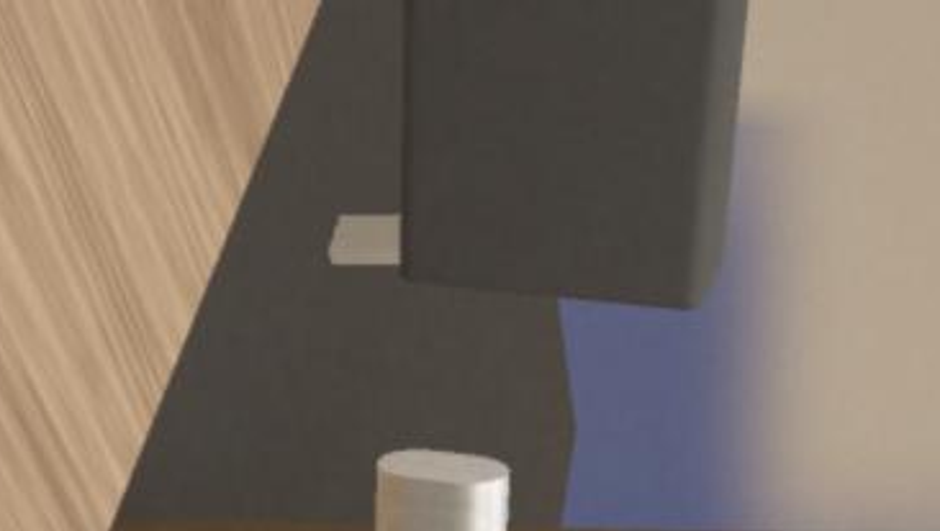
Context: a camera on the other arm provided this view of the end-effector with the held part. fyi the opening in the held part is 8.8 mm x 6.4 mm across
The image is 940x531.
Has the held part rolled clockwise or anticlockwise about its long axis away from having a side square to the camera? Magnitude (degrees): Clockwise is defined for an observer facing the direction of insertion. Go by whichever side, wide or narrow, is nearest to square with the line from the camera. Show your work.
Across its leading end, its midline runs from [428, 260] to [712, 288]
Square to the camera, that would run from [424, 264] to [712, 283]
So it's rolled about 10° clockwise
=> 10° clockwise
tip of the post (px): [443, 466]
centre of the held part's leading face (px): [569, 274]
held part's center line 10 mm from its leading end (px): [579, 95]
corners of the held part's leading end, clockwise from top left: [394, 281], [458, 241], [723, 267], [699, 313]
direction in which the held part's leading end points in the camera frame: [-0.07, 0.92, 0.39]
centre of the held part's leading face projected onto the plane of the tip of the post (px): [556, 473]
